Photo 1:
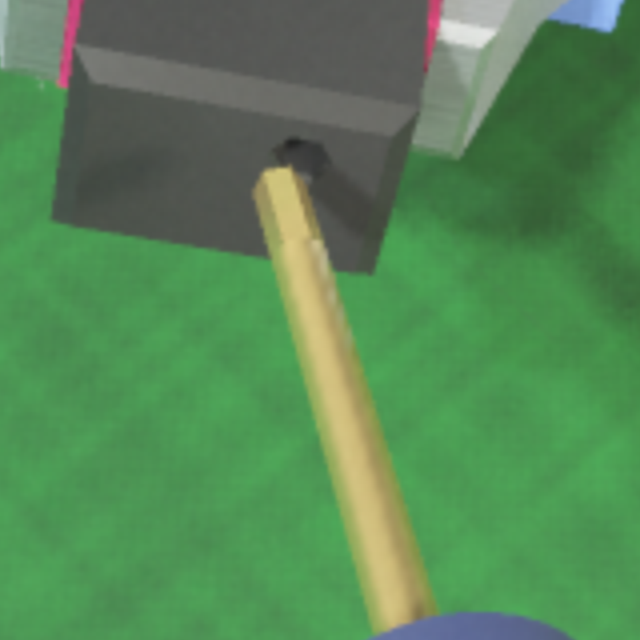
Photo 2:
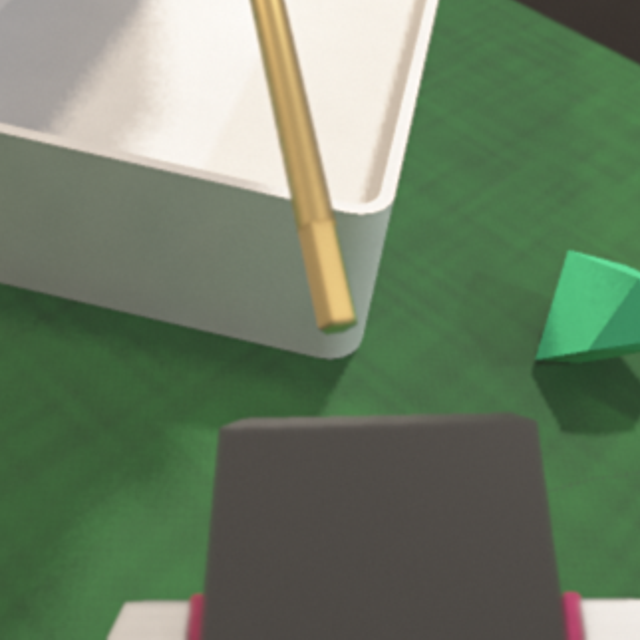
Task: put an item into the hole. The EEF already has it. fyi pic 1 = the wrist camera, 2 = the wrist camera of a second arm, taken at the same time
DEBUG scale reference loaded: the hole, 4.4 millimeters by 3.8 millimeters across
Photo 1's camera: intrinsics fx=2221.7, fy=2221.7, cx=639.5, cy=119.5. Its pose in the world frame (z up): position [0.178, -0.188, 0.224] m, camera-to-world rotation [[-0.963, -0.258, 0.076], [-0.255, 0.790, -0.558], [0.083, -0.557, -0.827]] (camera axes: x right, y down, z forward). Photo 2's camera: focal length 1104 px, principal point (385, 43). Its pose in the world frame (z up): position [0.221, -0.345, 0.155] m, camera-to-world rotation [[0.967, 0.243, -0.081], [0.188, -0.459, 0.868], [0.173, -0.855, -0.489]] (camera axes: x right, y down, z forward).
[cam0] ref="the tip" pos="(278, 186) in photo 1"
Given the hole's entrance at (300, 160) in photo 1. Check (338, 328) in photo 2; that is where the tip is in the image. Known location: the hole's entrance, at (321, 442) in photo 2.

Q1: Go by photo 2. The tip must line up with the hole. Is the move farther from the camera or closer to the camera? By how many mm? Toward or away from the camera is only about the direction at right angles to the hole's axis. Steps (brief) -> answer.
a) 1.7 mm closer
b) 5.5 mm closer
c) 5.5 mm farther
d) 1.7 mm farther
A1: Photo 2: tip at (338, 328), hole at (321, 442)
Photo 1: tip at (278, 186), hole at (300, 160)
Let g be the gap along the axis, d the offset away from photo 2's camera, and s the offset to the right in photo 2
s ≈ 1.5 mm
In photo 2 it looks 9.9 mm out along the axis: 0.88 g - 0.47 d = 9.9
In photo 1 it looks 2.1 mm out along the axis: 0.72 g + 0.7 d - 0.02 s = 2.1
Solving: g = 8.3 mm, d = -5.5 mm
=> c

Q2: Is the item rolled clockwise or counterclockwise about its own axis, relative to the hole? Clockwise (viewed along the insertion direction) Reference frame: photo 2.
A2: Counterclockwise

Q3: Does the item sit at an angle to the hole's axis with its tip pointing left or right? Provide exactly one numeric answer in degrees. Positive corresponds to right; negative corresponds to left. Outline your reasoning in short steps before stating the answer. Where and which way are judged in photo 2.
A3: Tip at (338, 328)
30 mm back along its center line: (279, 55)
If it were straight, that would be at (340, 97)
The difference has a component of 60.5 px left
At about 9.21 px/mm, that's 60.5 / 9.21 = 6.6 mm
Its tail end leans asin(6.6 / 30) = 13° that way, so its tip points right
=> 13

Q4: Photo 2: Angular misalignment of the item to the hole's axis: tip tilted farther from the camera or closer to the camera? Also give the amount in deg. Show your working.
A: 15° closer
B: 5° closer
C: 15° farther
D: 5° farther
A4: Tip at (338, 328)
30 mm back along its center line: (279, 55)
If it were straight, that would be at (340, 97)
The difference has a component of 53.4 px closer to the camera
At about 6.65 px/mm, that's 53.4 / 6.65 = 8.0 mm
Its tail end leans asin(8.0 / 30) = 15° that way, so its tip points farther from the camera
=> C

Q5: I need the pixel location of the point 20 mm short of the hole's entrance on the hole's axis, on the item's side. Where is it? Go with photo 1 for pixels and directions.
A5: (273, 356)

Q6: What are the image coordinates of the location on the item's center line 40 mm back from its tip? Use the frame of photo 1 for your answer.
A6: (381, 538)

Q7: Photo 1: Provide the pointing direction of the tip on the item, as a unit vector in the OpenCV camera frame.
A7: [-0.29, -0.50, 0.82]

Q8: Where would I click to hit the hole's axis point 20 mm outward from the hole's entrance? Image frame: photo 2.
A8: (324, 260)

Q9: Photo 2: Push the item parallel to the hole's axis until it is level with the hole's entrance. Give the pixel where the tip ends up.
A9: (338, 410)

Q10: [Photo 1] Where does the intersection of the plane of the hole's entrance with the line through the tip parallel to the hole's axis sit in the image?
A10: (289, 108)

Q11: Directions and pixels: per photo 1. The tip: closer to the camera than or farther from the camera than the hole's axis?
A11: Closer

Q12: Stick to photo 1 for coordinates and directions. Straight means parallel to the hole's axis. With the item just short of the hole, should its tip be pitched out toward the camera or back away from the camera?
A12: Out toward the camera
